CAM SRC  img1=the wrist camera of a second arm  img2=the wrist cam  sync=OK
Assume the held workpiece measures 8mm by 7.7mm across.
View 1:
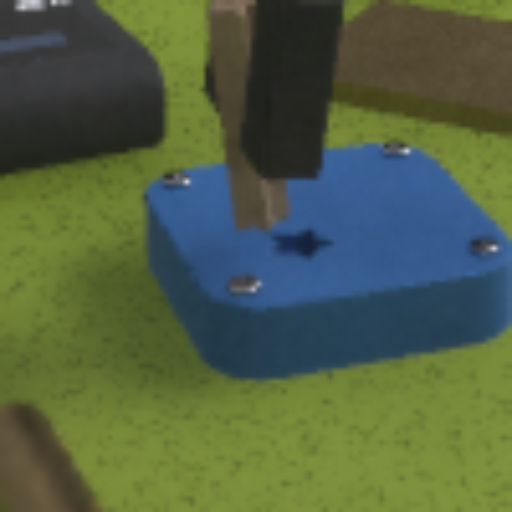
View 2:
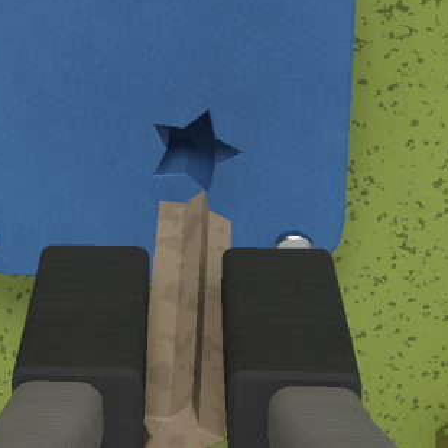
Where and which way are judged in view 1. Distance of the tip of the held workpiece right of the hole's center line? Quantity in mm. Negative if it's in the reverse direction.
-6

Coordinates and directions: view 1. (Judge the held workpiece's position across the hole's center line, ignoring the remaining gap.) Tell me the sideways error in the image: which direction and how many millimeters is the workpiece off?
Left, 6 mm

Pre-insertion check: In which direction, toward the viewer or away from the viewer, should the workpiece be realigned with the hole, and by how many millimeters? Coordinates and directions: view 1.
Away from the viewer, 2 mm

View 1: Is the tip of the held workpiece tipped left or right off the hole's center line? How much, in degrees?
5 degrees right

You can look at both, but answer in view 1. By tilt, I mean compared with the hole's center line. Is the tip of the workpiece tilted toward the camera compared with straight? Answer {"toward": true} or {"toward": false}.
{"toward": false}
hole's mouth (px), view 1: (300, 243)
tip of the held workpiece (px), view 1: (260, 220)
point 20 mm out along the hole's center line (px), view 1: (298, 113)
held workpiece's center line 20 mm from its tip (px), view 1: (243, 91)
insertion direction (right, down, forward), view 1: [-0.03, 0.88, 0.47]
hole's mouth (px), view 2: (192, 151)
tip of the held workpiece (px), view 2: (191, 219)
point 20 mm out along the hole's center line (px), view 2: (181, 246)
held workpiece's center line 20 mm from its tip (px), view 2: (183, 341)
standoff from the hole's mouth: 5 mm
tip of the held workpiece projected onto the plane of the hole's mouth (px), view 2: (194, 198)
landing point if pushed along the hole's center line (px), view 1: (261, 249)

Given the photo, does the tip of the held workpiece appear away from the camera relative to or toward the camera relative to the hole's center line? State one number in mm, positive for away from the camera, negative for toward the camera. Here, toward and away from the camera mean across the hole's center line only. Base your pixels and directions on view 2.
6

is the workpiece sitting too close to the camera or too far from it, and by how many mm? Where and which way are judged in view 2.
too far from the camera, 6 mm
